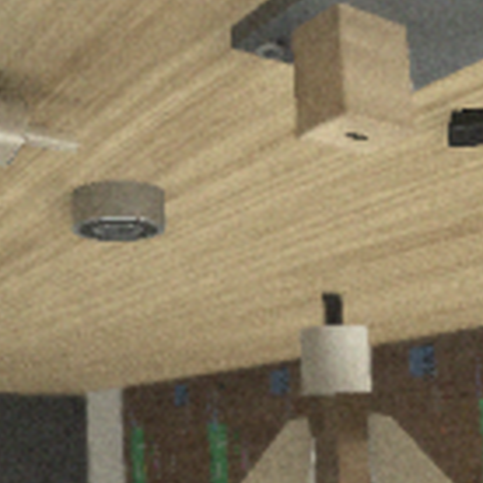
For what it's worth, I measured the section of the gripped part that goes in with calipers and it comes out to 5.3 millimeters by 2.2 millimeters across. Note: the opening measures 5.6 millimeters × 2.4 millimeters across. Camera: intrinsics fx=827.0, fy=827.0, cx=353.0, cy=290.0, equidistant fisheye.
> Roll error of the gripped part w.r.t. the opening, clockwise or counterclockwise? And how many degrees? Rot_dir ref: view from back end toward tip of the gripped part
Unclear from this view: somewhere between 47° clockwise and 5° counterclockwise. A closer look or another angle would help.
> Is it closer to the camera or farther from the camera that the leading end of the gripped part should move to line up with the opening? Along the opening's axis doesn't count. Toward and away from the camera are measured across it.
Farther
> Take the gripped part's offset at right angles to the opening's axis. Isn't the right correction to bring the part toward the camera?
No
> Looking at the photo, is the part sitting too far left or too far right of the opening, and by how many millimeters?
Too far left, 5.8 mm
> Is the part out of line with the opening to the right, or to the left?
left
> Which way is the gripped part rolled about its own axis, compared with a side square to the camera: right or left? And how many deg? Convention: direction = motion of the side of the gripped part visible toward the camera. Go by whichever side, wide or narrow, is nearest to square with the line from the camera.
Hard to tell from this view: somewhere between 64° left and 12° left. I'd look again from closer, or from another side.
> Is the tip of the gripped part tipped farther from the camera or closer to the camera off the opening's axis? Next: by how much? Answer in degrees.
Closer, 2°
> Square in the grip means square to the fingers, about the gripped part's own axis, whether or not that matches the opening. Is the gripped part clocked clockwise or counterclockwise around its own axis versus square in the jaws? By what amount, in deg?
Unclear from this view: somewhere between 9° clockwise and 43° counterclockwise. I'd look again from closer, or from another side.
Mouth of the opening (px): (356, 136)
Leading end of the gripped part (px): (332, 293)
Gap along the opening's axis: 29.6 mm
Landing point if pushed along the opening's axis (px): (323, 129)
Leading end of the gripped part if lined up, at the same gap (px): (366, 295)
